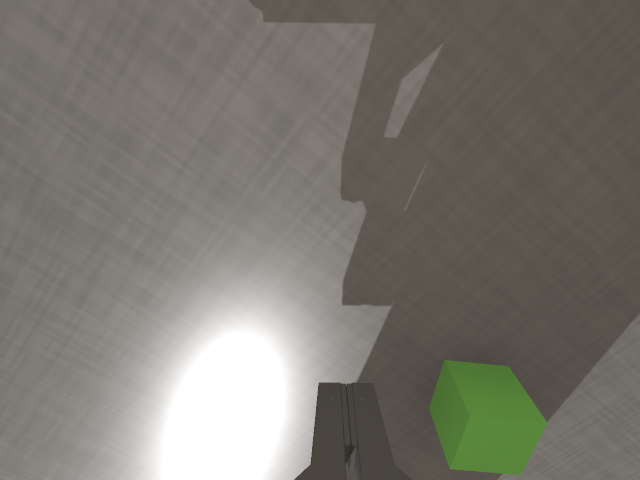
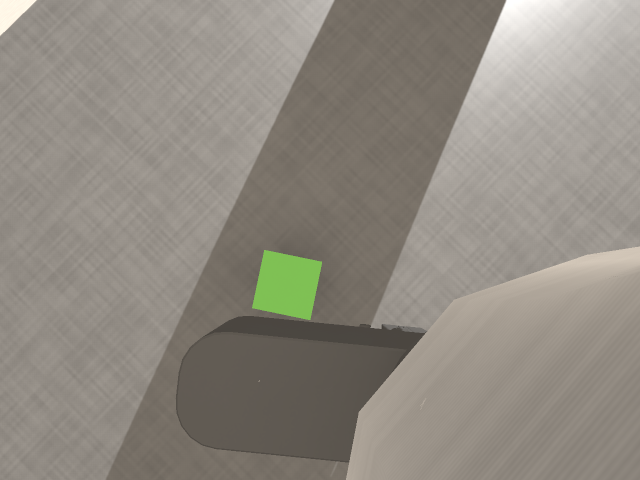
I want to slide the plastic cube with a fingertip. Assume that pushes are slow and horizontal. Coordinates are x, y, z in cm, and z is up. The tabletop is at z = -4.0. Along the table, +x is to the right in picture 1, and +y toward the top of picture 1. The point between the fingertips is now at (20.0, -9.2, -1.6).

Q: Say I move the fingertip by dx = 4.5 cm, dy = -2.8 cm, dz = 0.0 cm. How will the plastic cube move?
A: It slides, and turns counterclockwise by about 20° (seen from above).
